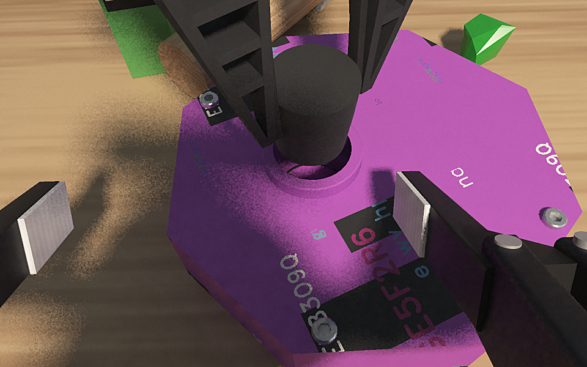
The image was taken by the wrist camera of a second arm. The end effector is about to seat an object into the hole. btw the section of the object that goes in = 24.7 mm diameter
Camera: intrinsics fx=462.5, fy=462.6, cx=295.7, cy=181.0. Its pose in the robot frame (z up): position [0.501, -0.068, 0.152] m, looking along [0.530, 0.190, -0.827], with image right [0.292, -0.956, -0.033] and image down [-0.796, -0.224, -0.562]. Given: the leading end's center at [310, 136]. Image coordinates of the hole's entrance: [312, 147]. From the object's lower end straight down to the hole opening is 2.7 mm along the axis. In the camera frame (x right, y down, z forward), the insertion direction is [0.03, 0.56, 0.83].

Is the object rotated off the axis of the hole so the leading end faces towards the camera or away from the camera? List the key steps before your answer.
If it were straight, the object would be seen about 40° from end-on
It's seen about 37° from end-on
Its top leans 40 - 37 = 3° towards the camera, so its leading end points away from the camera
So: Away
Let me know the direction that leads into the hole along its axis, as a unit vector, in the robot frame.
[0.00, 0.00, -1.00]
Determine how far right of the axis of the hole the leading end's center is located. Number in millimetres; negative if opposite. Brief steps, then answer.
Leading end at [310, 136], hole at [312, 147]
Gap along the axis ≈ 2.7 mm
Pushed straight in, it lands at [310, 141]
Its miss has a component of 1.9 px left
Scale that way ≈ 3.11 px/mm
Offset = 1.9 / 3.11 = 0.6 mm
So: -0.6
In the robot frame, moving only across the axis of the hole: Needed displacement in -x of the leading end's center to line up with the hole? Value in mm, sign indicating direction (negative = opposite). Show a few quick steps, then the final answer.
Move right ≈ 0.6 mm, along [0.28, -0.96, 0.00]
Move away from the camera ≈ -2.3 mm, along [0.96, 0.28, 0.00]
x: 0.6 × 0.28 + -2.3 × 0.96 = -2.0 mm
So: 2.0
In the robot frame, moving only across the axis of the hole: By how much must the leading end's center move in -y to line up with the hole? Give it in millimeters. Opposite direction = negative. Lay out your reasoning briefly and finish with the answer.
Move right ≈ 0.6 mm, along [0.28, -0.96, 0.00]
Move away from the camera ≈ -2.3 mm, along [0.96, 0.28, 0.00]
y: 0.6 × -0.96 + -2.3 × 0.28 = -1.2 mm
So: 1.2
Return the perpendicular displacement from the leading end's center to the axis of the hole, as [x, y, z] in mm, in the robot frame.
[-2.0, -1.2, 0.0]
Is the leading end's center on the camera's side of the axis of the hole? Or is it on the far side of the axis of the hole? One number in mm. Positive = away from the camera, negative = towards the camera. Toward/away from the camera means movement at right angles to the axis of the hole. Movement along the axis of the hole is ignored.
2.3
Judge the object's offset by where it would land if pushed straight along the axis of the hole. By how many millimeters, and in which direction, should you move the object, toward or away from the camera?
2.3 mm toward the camera
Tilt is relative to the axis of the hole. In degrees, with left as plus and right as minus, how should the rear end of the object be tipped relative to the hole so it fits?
+2°
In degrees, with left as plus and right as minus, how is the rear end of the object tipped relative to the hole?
-2°
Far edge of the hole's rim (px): [311, 118]
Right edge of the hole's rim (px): [351, 147]
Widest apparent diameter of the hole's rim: 79 px
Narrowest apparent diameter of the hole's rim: 61 px
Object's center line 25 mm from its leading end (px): [313, 81]
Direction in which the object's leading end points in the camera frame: [-0.01, 0.52, 0.86]
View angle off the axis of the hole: 38°
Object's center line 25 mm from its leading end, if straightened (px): [309, 78]
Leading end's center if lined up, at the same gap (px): [312, 142]
